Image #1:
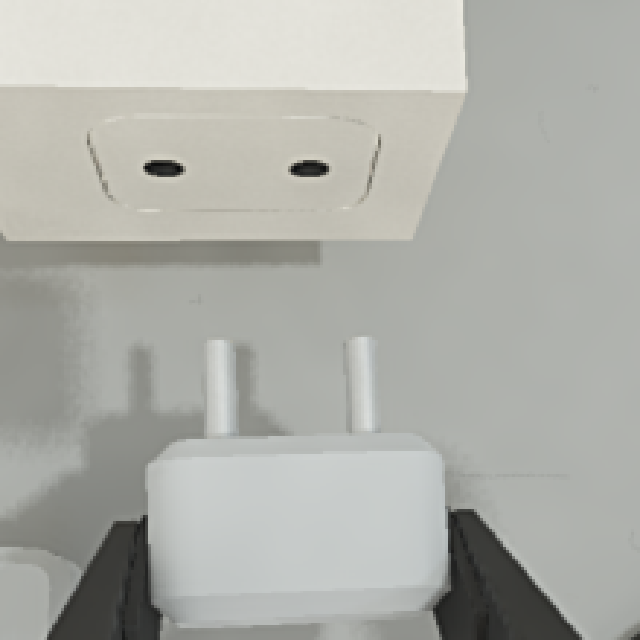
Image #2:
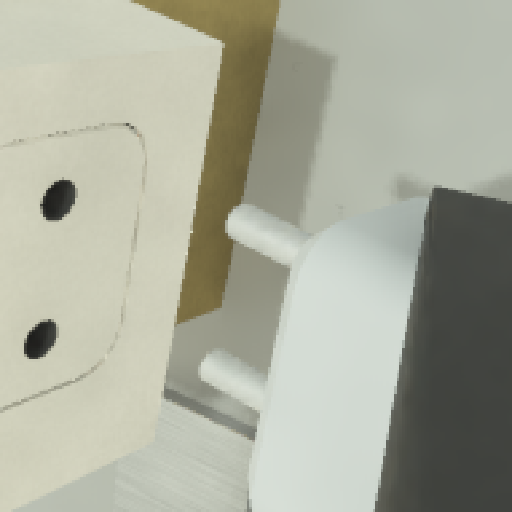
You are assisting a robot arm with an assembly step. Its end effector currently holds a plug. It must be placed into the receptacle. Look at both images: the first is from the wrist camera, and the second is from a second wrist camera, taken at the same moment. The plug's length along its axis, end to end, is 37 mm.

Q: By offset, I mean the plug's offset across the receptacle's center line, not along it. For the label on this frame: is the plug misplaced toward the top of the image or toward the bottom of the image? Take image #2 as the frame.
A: Top
